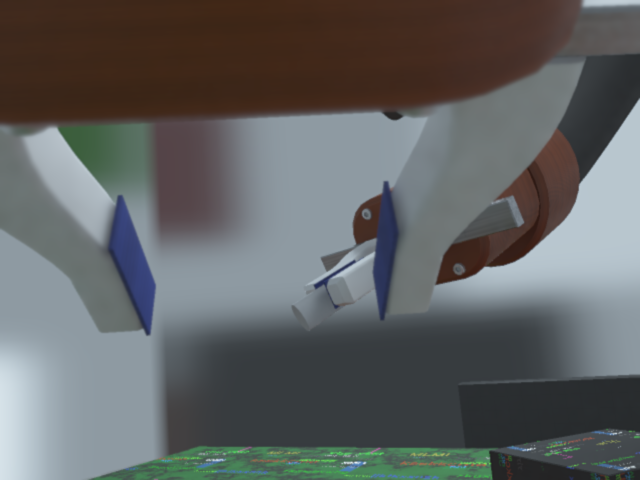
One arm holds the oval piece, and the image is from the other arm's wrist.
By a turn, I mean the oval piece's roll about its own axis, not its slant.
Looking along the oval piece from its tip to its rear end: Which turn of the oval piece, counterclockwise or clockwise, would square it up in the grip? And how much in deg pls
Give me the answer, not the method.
clockwise, 15°

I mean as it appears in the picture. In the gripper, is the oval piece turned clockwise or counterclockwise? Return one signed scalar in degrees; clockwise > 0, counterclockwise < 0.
-15

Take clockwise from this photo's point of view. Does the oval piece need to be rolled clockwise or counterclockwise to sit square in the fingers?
clockwise
